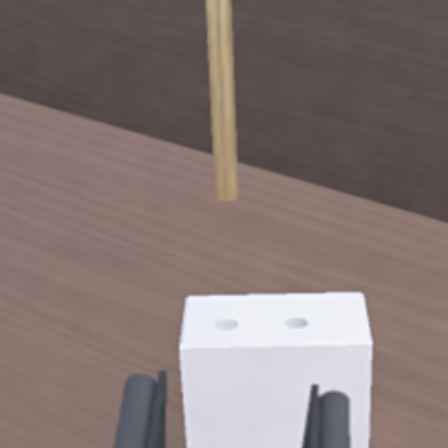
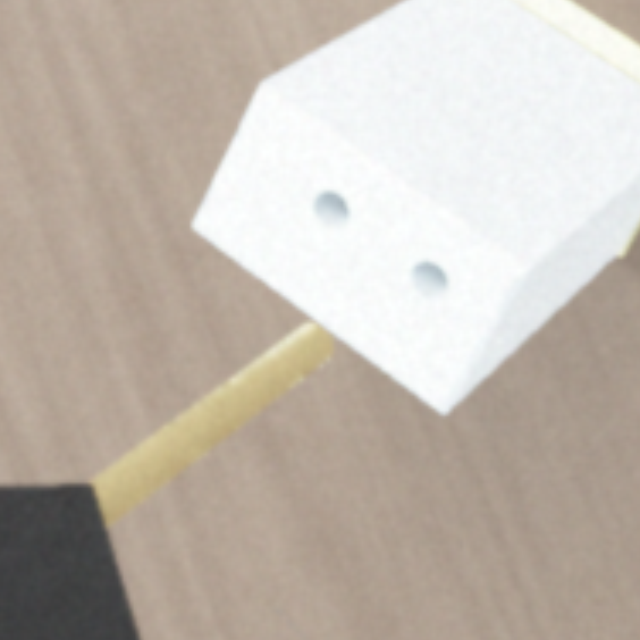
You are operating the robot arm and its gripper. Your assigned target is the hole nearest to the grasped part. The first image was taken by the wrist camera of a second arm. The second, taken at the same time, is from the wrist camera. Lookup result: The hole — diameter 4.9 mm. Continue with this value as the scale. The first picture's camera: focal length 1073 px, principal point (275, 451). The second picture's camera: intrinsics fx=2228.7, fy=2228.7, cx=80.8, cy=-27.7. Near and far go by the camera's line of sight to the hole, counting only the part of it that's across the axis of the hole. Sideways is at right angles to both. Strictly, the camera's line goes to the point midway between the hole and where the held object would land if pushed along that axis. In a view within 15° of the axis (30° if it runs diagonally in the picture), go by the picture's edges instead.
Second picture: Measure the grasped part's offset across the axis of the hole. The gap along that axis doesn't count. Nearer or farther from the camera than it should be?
nearer

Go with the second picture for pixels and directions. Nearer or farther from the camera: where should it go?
farther

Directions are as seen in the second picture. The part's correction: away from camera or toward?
Away from the camera.

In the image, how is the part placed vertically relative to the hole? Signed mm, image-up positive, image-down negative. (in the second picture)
+2.3 mm

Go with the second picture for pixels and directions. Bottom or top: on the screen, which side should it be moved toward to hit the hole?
bottom

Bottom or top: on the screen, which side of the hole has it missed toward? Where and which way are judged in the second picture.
top
